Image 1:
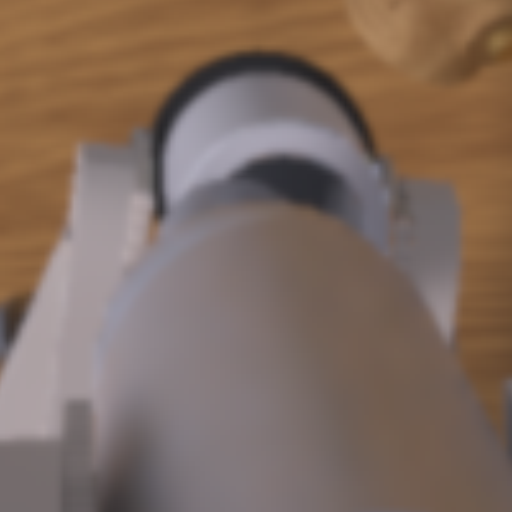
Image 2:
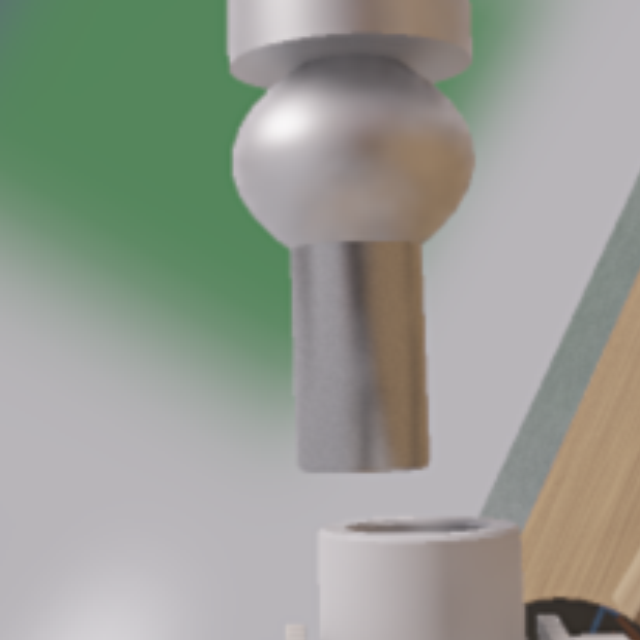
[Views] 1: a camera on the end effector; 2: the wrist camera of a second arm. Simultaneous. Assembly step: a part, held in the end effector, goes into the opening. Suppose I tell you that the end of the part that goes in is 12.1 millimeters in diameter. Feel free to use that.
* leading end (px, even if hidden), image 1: (230, 250)
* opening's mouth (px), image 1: (285, 230)
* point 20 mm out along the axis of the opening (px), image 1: (312, 302)
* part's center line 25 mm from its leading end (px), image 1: (257, 353)
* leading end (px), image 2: (363, 468)
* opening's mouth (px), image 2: (418, 525)
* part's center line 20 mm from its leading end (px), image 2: (356, 247)
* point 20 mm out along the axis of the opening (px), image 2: (410, 304)
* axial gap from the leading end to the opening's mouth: 0.53 cm
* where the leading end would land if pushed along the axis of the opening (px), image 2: (365, 528)
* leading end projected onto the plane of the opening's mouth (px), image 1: (225, 233)
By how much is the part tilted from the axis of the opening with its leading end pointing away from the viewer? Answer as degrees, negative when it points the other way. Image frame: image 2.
1
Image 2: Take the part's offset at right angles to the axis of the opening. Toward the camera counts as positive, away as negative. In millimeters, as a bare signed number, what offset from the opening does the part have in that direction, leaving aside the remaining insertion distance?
1.1
